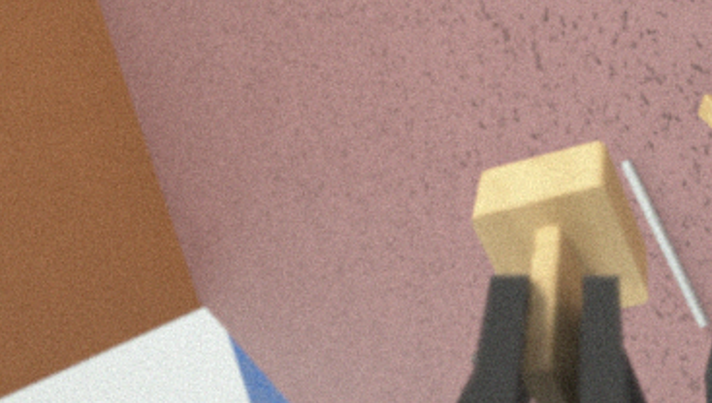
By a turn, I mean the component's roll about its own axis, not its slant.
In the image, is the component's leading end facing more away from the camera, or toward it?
Away

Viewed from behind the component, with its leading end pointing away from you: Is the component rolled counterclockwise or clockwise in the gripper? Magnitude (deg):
Counterclockwise, 18.8°
